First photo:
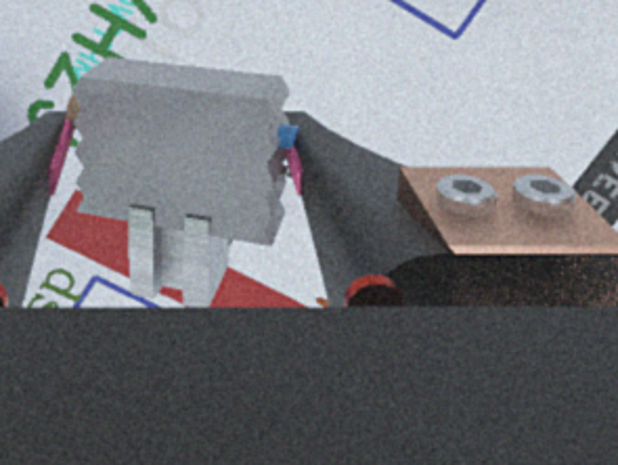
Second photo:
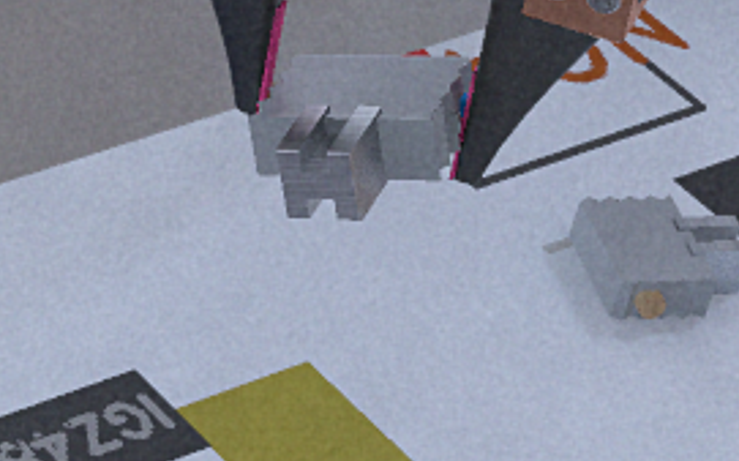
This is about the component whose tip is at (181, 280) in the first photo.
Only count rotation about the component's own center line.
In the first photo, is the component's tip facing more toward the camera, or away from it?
Away
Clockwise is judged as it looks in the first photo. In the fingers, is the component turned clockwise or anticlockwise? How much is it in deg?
Clockwise, 19°
